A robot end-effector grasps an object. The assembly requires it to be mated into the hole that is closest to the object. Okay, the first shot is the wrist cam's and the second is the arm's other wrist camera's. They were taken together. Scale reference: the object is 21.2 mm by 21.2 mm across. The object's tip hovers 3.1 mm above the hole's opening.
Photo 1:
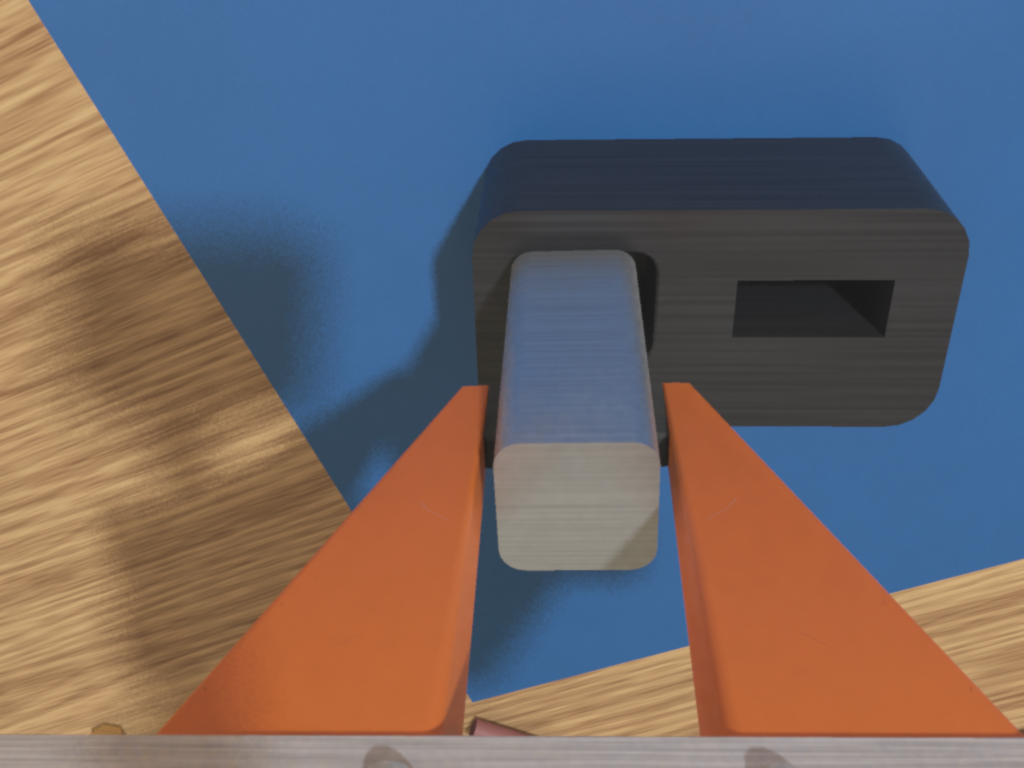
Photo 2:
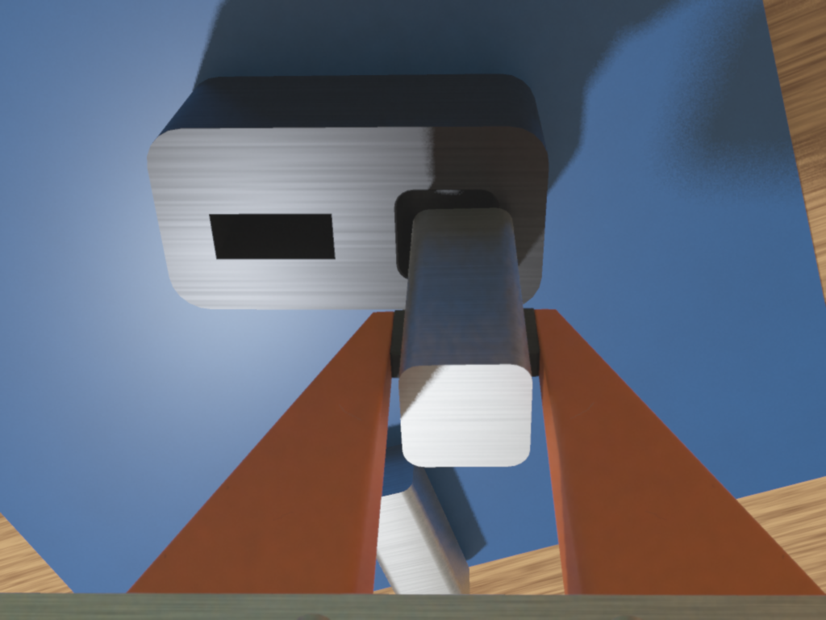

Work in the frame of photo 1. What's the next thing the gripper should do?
Move the object 3.5 mm right and 2.5 mm farther from the camera. Then guide it straight in.
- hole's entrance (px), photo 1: (593, 309)
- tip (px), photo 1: (573, 306)
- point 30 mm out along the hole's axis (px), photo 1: (598, 402)
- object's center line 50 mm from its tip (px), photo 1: (576, 482)
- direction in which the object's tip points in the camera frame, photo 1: [0.04, -0.54, 0.84]
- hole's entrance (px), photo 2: (446, 236)
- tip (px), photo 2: (463, 253)
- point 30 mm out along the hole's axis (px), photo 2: (445, 310)
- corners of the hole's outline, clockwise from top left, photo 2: (395, 191), (498, 190), (495, 279), (398, 279)
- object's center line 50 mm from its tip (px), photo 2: (465, 396)
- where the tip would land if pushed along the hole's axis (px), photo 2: (462, 246)
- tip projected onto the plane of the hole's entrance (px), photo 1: (573, 297)
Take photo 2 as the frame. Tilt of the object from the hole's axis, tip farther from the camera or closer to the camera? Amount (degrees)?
0 deg
